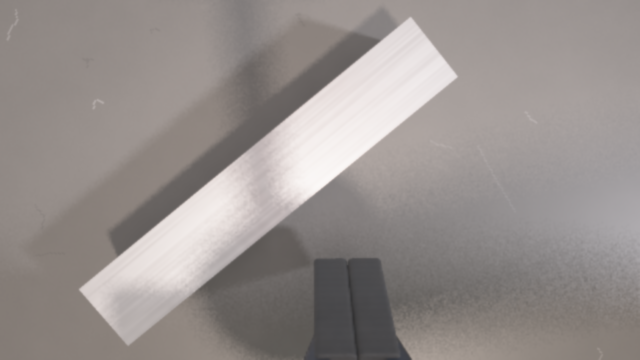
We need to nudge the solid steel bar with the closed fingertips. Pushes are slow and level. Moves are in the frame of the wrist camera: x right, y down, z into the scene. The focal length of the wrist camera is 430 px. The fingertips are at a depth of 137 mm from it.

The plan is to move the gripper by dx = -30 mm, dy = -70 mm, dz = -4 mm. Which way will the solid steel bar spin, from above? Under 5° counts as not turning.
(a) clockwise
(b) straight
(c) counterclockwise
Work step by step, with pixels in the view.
The push goes from (346, 274) to (251, 50).
In the view, it goes mostly up.
The center of mass is at (272, 180).
The push's line passes right of the center of mass.
Pushing up, right of the center of mass, turns it counterclockwise.
Answer: c
